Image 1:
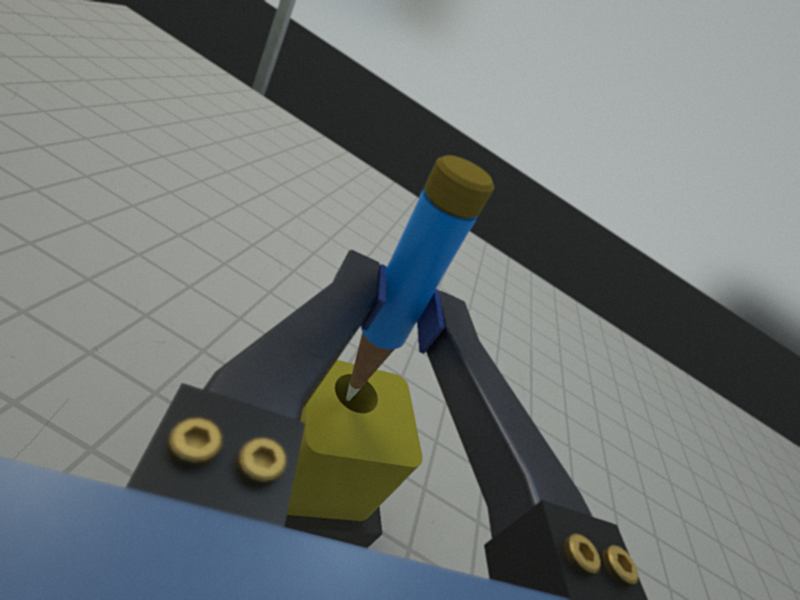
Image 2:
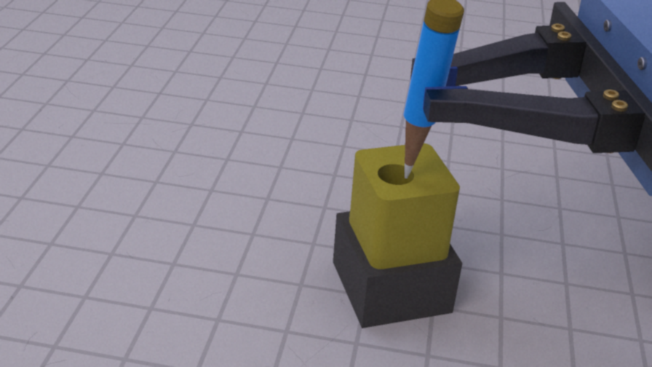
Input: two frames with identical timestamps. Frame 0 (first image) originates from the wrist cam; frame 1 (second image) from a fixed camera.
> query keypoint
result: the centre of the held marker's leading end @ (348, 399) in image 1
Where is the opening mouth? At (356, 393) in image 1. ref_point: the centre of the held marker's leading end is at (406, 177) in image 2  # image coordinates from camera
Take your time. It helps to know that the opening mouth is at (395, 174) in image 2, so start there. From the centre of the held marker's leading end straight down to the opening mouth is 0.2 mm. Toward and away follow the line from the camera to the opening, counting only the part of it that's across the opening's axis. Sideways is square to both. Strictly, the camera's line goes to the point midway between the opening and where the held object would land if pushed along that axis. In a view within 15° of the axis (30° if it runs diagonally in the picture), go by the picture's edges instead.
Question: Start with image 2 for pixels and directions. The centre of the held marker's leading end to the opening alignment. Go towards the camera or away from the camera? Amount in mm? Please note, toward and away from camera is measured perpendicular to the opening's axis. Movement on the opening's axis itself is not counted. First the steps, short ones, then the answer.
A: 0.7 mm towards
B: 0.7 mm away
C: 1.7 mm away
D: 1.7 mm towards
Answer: Image 2: bottom at (406, 177), opening at (395, 174)
Image 1: bottom at (348, 399), opening at (356, 393)
Let g be the gap along the axis, d the offset away from image 2's camera, and s the offset to the right in image 2
s ≈ 4.6 mm
In image 2 it looks -0.8 mm out along the axis: 0.83 g + 0.56 d = -0.8
In image 1 it looks -1.1 mm across the axis (right is positive): 0.99 d + 0.13 s = -1.1
Solving: g = 0.2 mm, d = -1.7 mm
Answer: C

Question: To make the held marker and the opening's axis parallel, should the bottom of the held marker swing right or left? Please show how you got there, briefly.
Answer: Bottom at (406, 177)
50 mm back along its center line: (428, 83)
If it were straight, that would be at (419, 75)
The difference has a component of 9.2 px right
At about 2.51 px/mm, that's 9.2 / 2.51 = 3.7 mm
Its top leans asin(3.7 / 50) = 4° that way, so its bottom points left
Answer: right

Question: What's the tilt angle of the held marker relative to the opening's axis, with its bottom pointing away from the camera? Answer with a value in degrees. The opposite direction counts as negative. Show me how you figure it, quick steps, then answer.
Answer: If it were straight, the held marker would be seen about 56° from end-on
It's seen about 50° from end-on
Its top leans 56 - 50 = 6° towards the camera, so its bottom points away from the camera
Answer: 6
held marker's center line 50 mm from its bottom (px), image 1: (405, 288)
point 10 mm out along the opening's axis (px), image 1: (369, 374)
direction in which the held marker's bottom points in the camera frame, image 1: [-0.37, 0.72, 0.59]
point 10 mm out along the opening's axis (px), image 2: (398, 155)
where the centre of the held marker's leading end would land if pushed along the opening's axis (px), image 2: (406, 177)
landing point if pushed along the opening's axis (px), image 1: (347, 399)

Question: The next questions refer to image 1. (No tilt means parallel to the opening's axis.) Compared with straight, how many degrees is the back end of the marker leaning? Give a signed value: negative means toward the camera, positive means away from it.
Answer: -5°

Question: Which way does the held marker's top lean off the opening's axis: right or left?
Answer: left
